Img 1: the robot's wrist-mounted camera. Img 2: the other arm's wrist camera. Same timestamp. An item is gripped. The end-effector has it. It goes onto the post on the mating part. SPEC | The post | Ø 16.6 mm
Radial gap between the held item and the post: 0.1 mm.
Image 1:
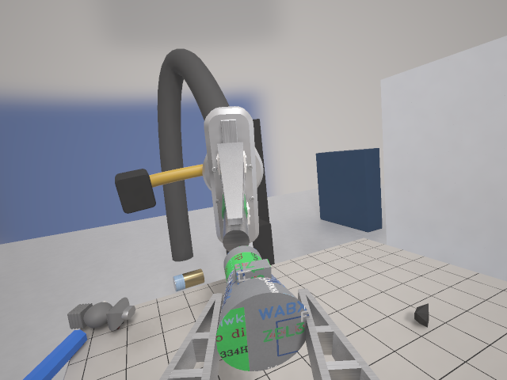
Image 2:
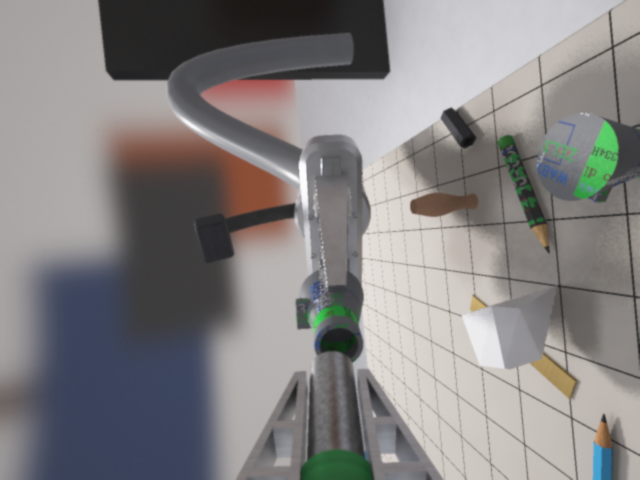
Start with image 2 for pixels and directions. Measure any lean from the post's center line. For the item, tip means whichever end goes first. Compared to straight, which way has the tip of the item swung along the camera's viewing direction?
Toward the camera
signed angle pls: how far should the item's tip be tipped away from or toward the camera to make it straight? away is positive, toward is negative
+7°
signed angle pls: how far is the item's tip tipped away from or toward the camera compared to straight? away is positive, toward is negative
-7°
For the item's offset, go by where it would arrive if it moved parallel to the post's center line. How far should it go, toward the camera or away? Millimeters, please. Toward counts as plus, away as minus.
+3 mm
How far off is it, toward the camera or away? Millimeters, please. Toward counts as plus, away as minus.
-3 mm
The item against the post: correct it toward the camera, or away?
toward the camera
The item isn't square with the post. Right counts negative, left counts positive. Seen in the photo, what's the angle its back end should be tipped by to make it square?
-2°
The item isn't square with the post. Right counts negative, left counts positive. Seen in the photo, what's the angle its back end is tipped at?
2°
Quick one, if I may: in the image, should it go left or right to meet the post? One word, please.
left
